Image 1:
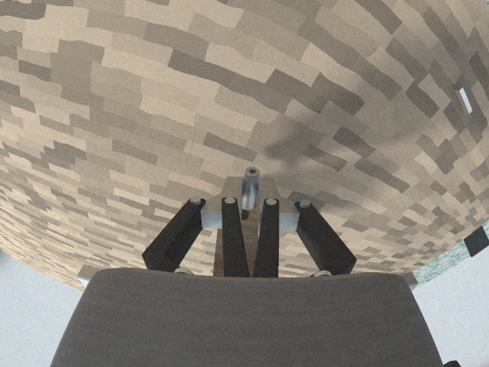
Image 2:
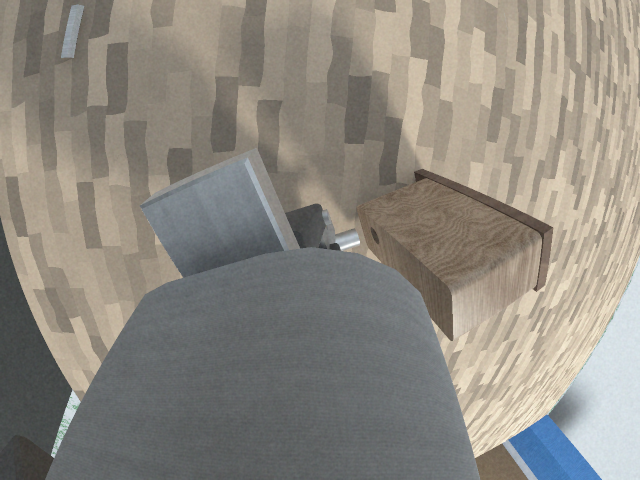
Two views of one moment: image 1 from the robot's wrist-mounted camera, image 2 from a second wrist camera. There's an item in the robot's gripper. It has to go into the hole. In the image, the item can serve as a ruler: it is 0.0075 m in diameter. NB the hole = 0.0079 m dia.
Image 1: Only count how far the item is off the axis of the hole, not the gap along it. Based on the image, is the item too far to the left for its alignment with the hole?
No
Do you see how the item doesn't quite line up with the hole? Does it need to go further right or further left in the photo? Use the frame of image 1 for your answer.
It needs to go further left.
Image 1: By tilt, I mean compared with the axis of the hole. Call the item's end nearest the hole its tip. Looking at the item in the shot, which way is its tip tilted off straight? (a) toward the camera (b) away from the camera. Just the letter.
a
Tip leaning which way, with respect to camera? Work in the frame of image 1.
Toward the camera.
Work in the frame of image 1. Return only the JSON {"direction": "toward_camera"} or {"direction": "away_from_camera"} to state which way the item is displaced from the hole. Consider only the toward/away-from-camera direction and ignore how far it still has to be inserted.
{"direction": "away_from_camera"}
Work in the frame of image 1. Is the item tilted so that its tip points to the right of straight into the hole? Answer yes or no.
no
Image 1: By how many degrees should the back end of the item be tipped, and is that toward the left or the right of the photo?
3°, toward the left.
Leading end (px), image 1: [247, 205]
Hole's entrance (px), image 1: [242, 214]
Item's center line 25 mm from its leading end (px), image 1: [252, 171]
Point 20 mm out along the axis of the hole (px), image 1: [244, 192]
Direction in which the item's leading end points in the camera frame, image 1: [-0.10, 0.74, 0.67]
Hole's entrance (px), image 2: [374, 235]
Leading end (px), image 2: [356, 236]
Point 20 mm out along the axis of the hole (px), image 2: [330, 254]
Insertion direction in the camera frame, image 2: [0.92, -0.39, 0.09]
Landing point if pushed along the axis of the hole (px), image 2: [372, 230]
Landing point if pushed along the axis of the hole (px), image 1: [246, 212]
